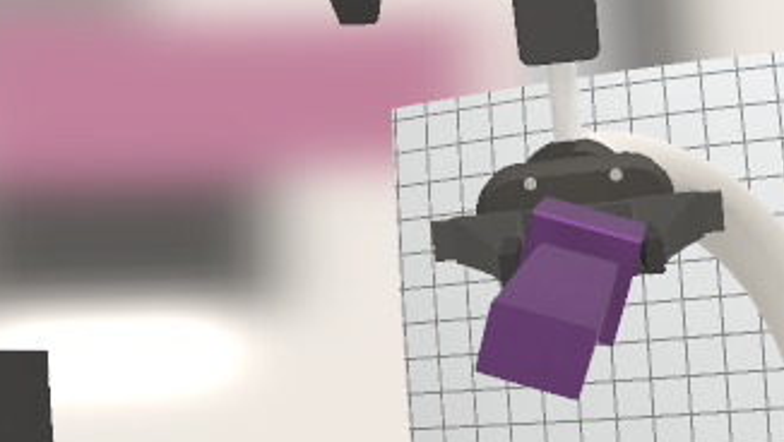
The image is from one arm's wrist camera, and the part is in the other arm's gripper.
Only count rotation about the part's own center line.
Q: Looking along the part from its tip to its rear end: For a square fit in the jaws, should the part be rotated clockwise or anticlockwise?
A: Anticlockwise

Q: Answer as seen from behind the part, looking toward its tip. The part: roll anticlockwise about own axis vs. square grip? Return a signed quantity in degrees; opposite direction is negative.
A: +21

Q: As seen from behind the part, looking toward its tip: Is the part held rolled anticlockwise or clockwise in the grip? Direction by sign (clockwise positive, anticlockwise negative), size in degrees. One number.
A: -21

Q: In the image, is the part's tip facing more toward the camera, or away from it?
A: Toward

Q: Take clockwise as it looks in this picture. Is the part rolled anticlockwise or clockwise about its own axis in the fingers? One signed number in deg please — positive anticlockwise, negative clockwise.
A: -21
